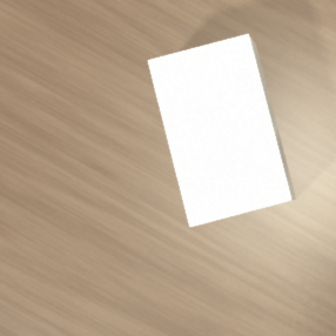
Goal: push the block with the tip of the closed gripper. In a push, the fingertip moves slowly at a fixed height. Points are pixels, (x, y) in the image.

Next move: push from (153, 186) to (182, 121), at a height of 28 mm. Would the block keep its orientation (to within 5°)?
No.
